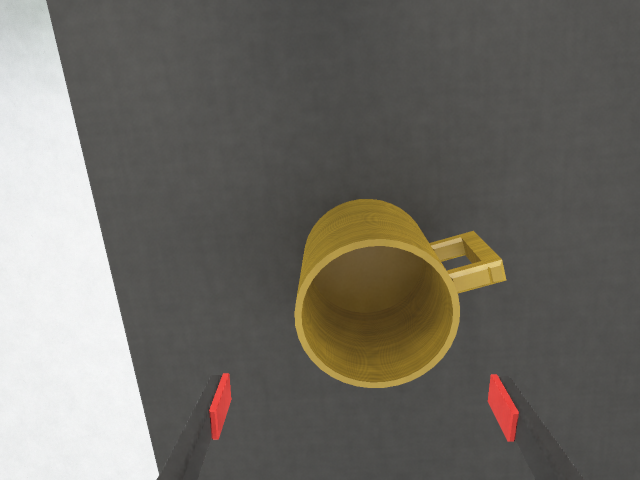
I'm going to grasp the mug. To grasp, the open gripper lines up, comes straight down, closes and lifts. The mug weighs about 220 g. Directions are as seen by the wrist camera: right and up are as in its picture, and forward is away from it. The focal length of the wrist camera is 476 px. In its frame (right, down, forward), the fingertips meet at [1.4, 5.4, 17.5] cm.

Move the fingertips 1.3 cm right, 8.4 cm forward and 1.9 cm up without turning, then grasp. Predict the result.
It's held firmly, and lifts cleanly.
